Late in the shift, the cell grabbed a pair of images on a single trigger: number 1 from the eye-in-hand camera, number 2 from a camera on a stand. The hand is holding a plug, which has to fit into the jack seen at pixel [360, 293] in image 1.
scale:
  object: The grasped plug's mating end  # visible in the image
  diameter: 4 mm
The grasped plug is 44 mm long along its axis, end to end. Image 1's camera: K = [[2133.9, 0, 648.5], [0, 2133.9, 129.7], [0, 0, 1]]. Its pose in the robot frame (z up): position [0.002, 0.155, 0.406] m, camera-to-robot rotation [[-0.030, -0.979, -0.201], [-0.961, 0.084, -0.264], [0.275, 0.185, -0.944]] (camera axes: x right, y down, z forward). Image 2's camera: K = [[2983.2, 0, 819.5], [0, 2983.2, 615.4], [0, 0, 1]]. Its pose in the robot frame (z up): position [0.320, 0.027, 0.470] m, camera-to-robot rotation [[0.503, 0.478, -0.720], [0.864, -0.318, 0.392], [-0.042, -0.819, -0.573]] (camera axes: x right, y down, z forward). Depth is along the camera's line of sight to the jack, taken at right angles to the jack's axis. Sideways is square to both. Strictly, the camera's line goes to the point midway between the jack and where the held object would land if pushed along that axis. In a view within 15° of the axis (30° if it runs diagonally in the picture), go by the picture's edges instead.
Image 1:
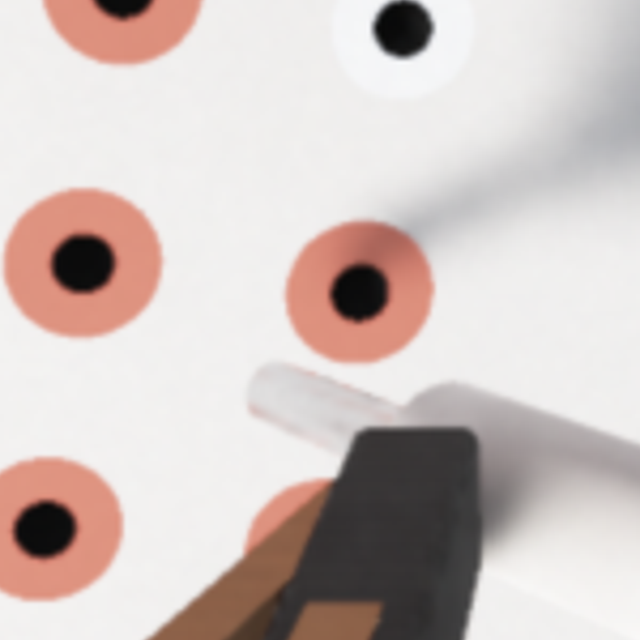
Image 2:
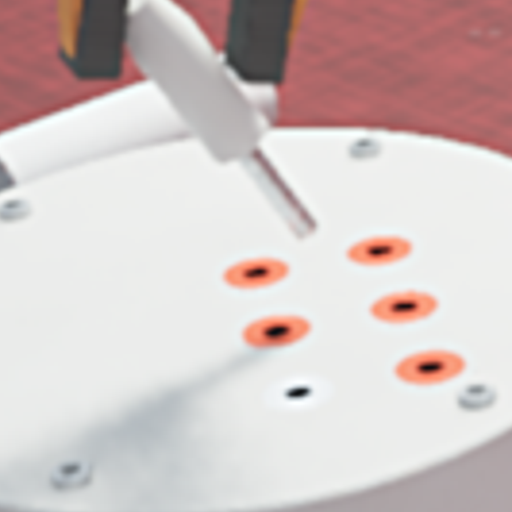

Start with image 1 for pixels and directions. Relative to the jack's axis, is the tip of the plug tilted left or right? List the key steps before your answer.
Tip at (268, 390)
30 mm back along its center line: (583, 517)
If it were straight, that would be at (336, 578)
The difference has a component of 252.2 px right
At about 20.64 px/mm, that's 252.2 / 20.64 = 12.2 mm
Its rear end leans asin(12.2 / 30) = 24° that way, so its tip points left
Answer: Left
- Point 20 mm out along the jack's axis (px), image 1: (410, 381)
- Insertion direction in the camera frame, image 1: [-0.27, -0.18, 0.94]
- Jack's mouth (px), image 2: (276, 331)
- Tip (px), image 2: (308, 232)
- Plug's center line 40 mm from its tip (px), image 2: (146, 20)
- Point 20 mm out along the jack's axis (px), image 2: (255, 202)
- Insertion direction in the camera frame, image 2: [0.04, 0.82, 0.57]
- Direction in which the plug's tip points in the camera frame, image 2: [0.41, 0.60, 0.69]
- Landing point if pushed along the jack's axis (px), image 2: (320, 310)
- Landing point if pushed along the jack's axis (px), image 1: (249, 335)
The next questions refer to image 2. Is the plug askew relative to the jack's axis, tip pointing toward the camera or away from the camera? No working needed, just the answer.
Away
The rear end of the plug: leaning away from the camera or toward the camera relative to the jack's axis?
Toward
